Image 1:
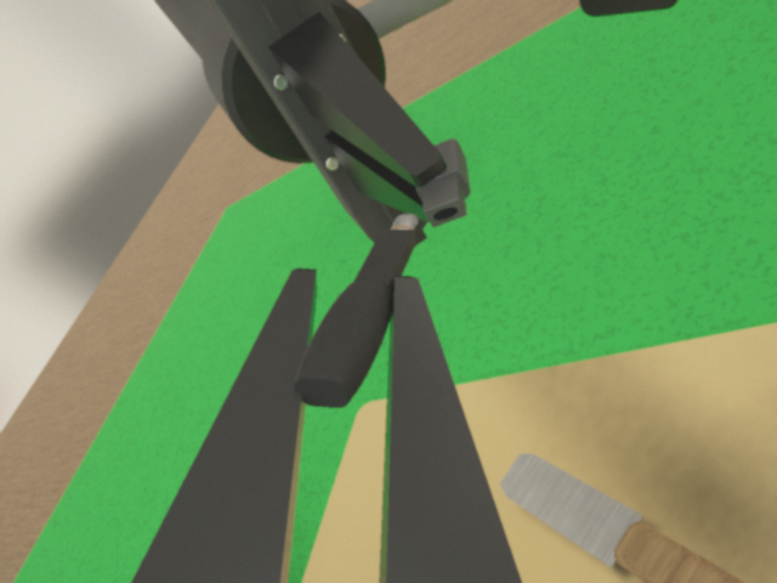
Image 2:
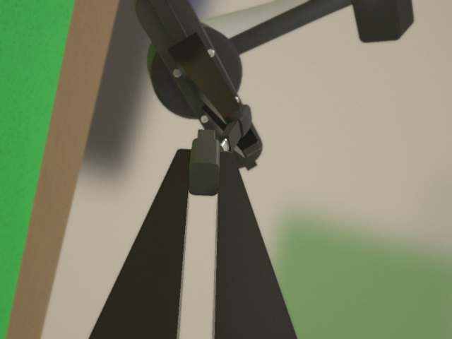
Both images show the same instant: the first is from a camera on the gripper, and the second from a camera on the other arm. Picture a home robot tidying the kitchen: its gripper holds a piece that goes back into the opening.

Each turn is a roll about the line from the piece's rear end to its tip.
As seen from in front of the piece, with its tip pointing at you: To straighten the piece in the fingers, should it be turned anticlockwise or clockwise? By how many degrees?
14 deg anticlockwise
